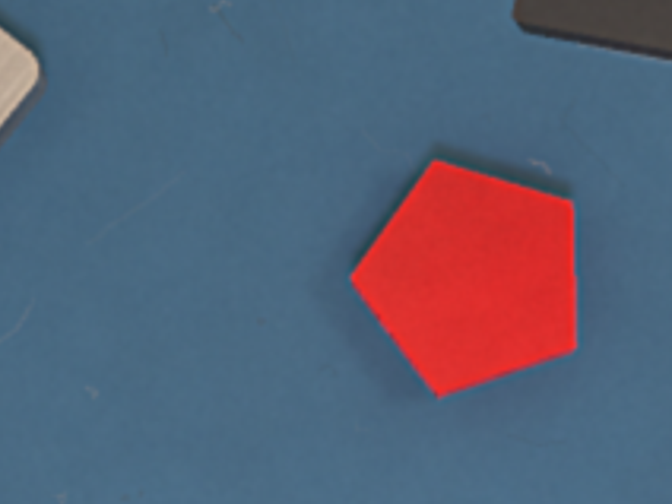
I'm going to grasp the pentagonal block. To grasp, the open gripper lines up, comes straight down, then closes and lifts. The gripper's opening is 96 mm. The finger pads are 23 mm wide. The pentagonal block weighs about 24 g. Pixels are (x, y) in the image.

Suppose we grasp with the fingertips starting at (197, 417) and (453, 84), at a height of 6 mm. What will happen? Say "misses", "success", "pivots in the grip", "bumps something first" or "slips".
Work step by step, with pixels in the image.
Way in: clear.
The fingers overlap it by 8 mm from their tips.
They meet a corner or a slope.
That's too steep for friction to hold.
Answer: slips
